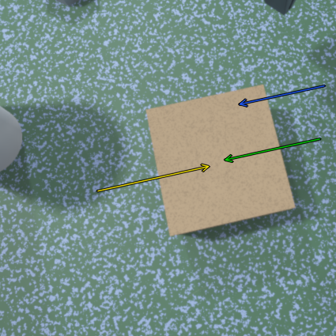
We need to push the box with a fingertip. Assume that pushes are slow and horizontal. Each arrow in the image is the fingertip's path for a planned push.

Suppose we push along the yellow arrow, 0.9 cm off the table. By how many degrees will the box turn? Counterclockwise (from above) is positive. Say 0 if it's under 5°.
0

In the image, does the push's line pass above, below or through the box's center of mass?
Through it

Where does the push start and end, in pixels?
From (97, 191) to (208, 166)
